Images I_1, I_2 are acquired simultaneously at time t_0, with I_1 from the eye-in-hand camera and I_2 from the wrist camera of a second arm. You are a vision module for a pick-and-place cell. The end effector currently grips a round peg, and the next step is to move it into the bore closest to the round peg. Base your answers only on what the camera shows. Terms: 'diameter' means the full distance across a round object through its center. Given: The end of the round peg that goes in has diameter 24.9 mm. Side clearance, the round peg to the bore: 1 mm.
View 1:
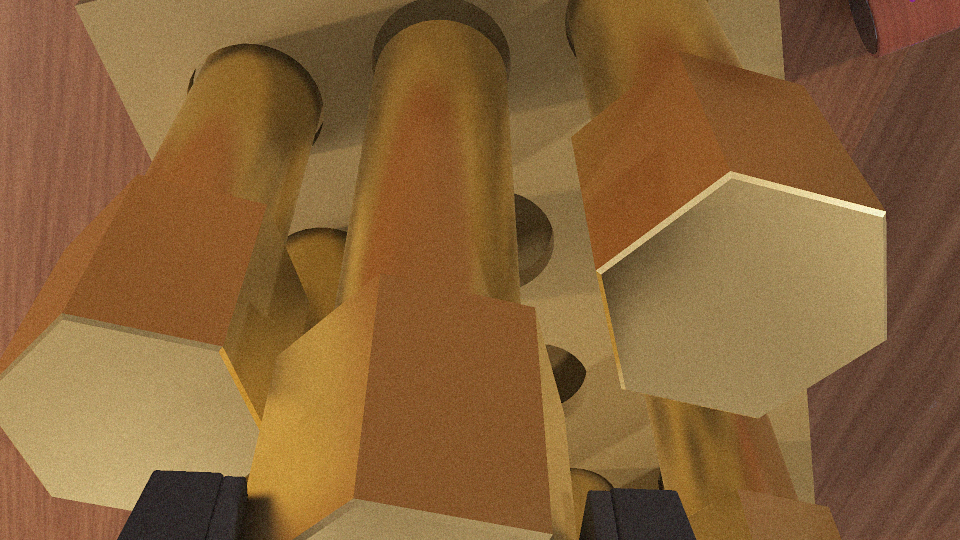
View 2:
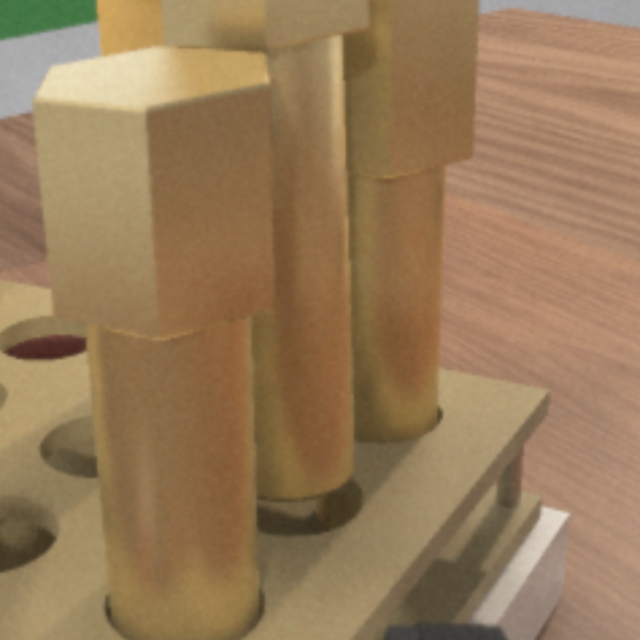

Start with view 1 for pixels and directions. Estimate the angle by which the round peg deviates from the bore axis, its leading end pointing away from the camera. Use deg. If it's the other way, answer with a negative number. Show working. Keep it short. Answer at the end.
If it were straight, the round peg would be seen about 24° from end-on
It's seen about 27° from end-on
Its tail end leans 27 - 24 = 3° farther from the camera, so its leading end points closer to the camera
=> -3
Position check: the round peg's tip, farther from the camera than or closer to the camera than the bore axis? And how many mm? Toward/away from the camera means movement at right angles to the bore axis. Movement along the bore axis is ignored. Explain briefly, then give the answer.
View 1: leading end at (441, 77), bore at (441, 64)
View 2: leading end at (287, 474), bore at (290, 496)
Let g be the gap along the axis, d the offset away from view 1's camera, and s the offset to the right in view 1
s ≈ 0.1 mm
In view 1 it looks 2.4 mm out along the axis: 0.4 g + 0.92 d = 2.4
In view 2 it looks 4.2 mm out along the axis: 0.85 g + 0.38 d - 0.37 s = 4.2
Solving: g = 4.7 mm, d = 0.5 mm
=> farther, 0.5 mm
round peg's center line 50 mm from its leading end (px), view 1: (432, 230)
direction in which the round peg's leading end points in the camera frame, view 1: [-0.01, -0.61, 0.79]
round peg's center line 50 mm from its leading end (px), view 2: (273, 219)
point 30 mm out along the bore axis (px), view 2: (287, 352)
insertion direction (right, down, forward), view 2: [0.09, 0.91, 0.41]
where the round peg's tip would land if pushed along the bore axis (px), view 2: (287, 495)
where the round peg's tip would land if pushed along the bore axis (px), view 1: (441, 67)
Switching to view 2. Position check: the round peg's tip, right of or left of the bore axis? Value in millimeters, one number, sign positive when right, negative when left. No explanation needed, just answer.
-0.5
